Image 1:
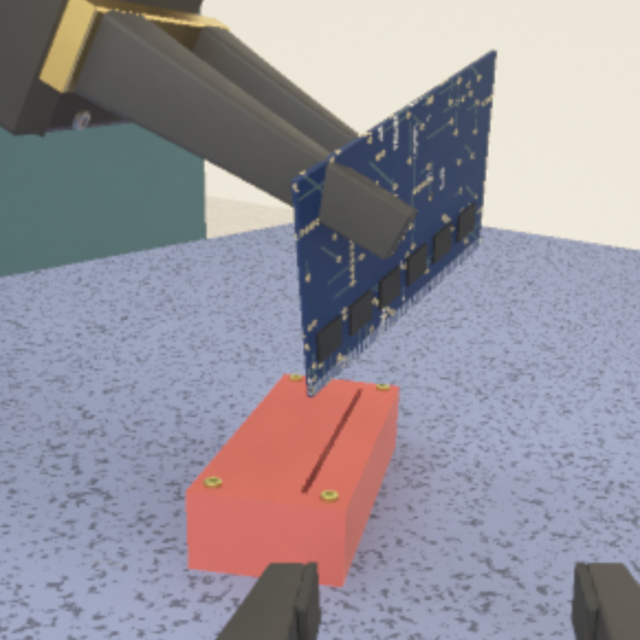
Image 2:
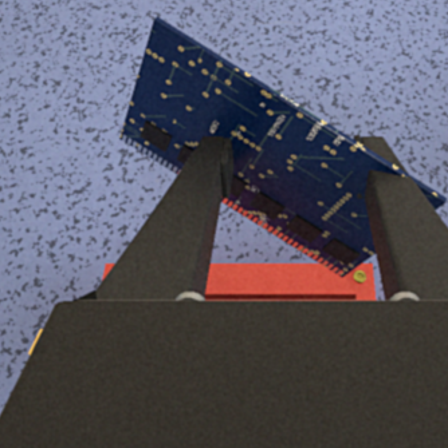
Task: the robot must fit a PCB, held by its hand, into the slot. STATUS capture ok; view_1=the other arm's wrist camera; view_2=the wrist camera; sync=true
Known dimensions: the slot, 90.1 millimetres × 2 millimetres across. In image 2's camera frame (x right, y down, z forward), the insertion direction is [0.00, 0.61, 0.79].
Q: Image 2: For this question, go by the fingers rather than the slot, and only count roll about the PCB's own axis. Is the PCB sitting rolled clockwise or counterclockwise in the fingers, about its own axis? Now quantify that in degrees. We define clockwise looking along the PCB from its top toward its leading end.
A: clockwise, 24°
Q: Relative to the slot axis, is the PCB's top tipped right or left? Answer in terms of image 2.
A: right
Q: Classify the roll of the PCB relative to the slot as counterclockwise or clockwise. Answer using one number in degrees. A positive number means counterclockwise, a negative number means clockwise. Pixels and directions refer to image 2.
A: -24
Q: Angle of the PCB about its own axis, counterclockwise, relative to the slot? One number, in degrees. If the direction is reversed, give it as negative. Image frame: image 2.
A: -24
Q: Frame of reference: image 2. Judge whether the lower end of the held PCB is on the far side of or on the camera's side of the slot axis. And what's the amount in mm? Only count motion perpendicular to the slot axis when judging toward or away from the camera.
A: far side, 17 mm
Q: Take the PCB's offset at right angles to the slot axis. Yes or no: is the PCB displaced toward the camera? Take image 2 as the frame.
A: No
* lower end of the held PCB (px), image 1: (402, 314)
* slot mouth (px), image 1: (336, 433)
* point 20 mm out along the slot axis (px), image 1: (338, 371)
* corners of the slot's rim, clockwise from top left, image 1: (357, 389), (362, 390), (308, 490), (301, 489)
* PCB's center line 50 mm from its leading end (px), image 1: (405, 150)
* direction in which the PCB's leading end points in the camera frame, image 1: [-0.05, 0.69, 0.72]
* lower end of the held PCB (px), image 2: (232, 206)
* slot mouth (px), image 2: (237, 296)
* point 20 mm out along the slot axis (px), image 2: (232, 278)
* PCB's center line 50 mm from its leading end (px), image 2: (286, 131)
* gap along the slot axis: 39 mm
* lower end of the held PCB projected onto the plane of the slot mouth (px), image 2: (240, 250)
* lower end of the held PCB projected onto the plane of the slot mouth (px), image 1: (393, 439)
